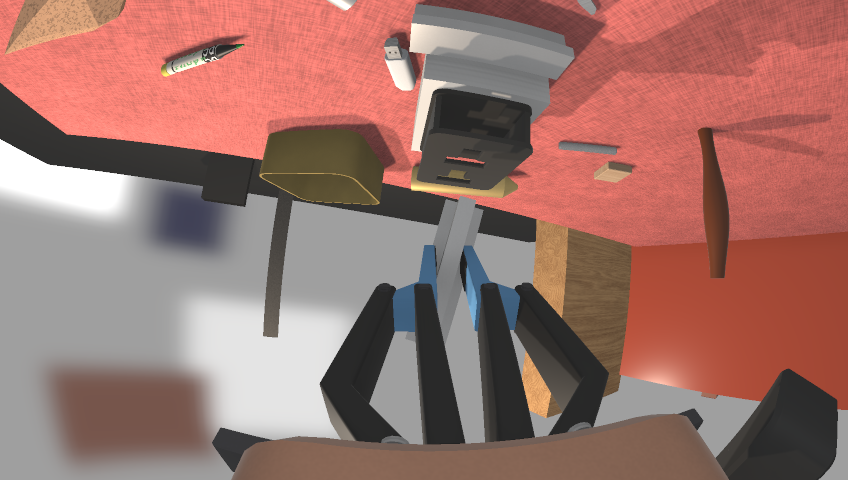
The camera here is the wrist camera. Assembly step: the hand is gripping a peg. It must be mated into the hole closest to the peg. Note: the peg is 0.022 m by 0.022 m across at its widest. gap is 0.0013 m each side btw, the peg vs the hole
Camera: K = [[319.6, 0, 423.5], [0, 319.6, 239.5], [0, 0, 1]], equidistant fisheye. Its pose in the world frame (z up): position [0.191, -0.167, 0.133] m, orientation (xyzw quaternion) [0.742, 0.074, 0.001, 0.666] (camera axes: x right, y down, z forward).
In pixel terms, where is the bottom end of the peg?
(465, 202)

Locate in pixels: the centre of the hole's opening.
(468, 158)

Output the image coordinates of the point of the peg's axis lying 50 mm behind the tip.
(440, 291)

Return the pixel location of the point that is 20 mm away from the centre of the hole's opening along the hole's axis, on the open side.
(466, 191)

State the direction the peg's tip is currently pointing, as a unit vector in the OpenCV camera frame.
[0.28, -0.95, 0.11]

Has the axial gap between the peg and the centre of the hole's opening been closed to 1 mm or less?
no

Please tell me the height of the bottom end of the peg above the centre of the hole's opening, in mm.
27.9 mm

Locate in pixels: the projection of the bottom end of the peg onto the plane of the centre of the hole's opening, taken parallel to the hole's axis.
(468, 155)

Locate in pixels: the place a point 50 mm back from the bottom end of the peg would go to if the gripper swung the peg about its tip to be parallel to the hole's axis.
(457, 294)

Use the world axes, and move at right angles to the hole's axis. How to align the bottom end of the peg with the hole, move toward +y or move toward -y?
-y

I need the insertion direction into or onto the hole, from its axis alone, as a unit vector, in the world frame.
[0.00, 0.00, -1.00]

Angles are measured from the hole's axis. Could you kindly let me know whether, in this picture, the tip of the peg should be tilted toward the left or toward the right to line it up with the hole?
The tip should be tilted toward the left.

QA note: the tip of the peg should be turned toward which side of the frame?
Left

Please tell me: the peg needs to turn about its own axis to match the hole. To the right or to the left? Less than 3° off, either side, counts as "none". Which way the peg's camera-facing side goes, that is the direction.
right

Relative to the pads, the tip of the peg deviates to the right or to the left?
right

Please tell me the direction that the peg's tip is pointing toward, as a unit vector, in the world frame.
[0.18, 0.02, -0.98]

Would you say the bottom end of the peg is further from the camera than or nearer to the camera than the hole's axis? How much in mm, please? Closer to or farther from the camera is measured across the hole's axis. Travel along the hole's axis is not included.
nearer, 4.2 mm

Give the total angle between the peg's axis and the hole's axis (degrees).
11°
